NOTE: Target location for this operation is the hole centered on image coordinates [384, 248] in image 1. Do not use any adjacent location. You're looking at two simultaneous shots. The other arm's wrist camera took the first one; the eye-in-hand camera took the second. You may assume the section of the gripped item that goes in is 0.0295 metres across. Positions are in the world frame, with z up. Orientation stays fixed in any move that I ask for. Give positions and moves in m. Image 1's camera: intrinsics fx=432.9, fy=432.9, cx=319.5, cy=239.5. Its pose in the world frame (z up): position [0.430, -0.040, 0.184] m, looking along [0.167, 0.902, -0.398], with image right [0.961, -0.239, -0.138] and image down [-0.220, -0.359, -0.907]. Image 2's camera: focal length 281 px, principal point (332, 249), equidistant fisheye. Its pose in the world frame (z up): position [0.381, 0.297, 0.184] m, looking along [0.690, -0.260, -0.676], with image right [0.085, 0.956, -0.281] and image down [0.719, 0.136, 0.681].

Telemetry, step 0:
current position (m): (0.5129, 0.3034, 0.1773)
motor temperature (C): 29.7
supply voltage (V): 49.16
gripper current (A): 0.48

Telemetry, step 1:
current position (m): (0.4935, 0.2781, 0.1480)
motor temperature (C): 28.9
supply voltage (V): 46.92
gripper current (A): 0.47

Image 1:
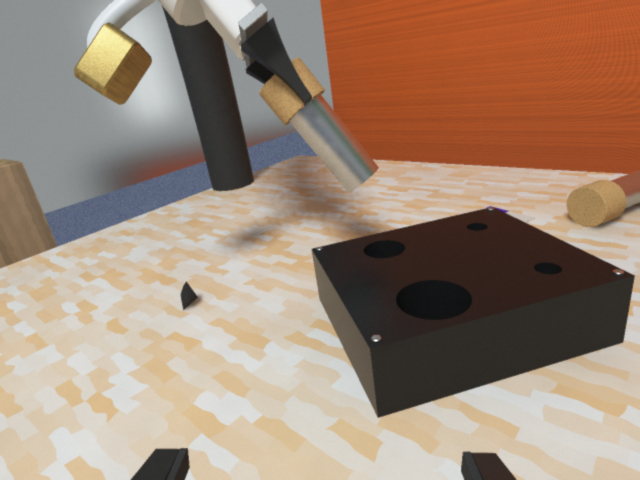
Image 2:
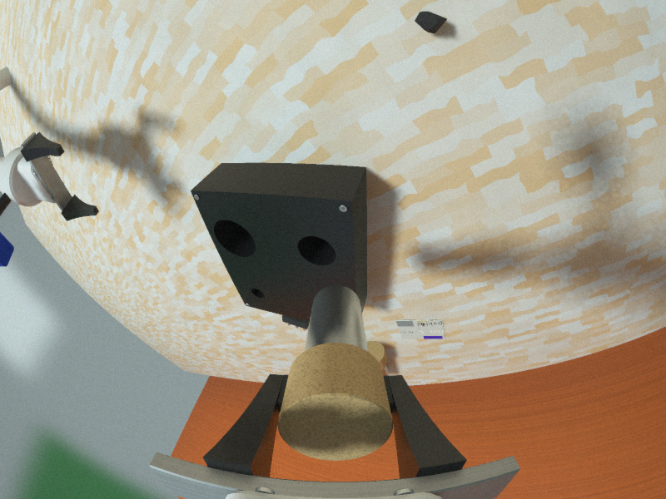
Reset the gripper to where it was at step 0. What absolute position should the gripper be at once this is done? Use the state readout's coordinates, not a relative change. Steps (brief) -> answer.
Now at (0.4935, 0.2781, 0.1480)
Move by (0.0194, 0.0253, 0.0293)
x: 0.4935 + 0.0194 = 0.5129
y: 0.2781 + 0.0253 = 0.3034
z: 0.1480 + 0.0293 = 0.1773
So: (0.5129, 0.3034, 0.1773)
